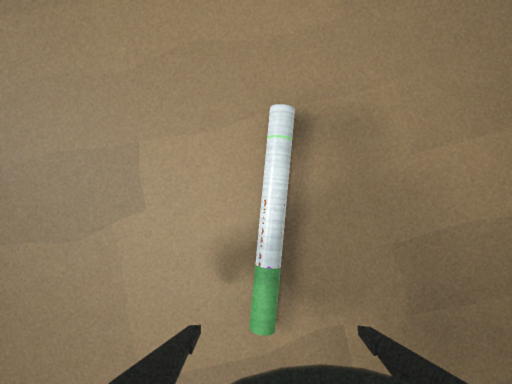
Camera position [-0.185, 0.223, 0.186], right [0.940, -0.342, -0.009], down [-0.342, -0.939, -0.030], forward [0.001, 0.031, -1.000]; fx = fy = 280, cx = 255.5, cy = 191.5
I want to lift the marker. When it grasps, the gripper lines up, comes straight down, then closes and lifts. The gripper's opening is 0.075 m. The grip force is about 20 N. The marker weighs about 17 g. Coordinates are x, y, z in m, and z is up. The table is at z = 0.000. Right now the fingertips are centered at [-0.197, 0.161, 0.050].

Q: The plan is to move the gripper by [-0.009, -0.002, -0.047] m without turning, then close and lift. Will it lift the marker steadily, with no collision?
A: Yes
